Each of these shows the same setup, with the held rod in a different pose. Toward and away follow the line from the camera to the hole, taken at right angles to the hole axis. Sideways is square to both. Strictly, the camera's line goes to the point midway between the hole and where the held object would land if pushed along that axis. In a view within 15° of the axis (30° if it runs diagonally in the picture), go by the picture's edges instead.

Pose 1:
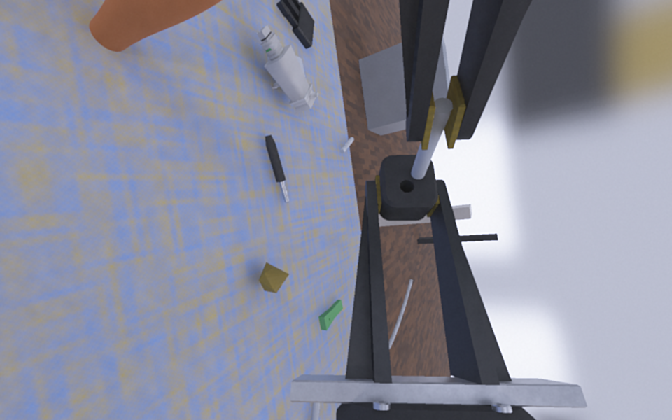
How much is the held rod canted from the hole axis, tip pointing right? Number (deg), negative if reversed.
3
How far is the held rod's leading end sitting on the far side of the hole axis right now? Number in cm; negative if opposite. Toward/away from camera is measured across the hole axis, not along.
0.6
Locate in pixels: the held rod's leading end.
(417, 173)

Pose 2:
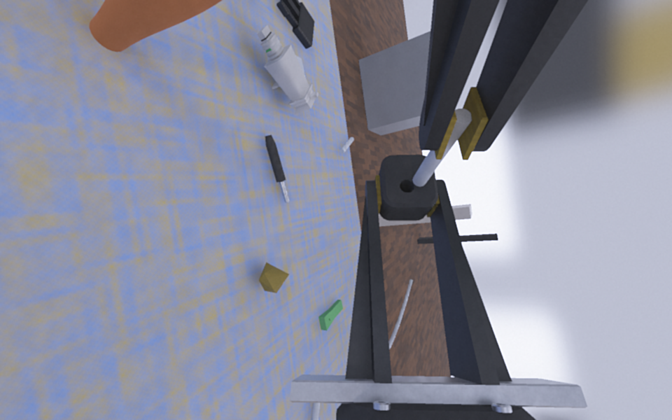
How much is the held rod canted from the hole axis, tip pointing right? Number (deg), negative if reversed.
-3
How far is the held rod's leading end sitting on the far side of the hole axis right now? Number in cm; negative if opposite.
0.4
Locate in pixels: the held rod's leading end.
(419, 180)

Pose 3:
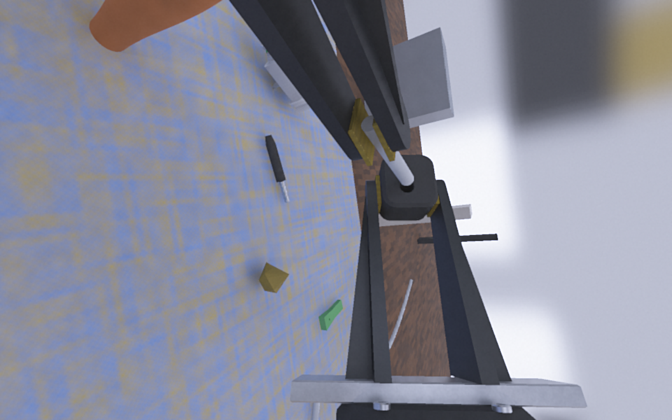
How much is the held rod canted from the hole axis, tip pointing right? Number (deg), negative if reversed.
24
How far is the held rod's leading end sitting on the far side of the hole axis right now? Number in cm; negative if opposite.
0.1
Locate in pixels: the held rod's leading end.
(407, 179)
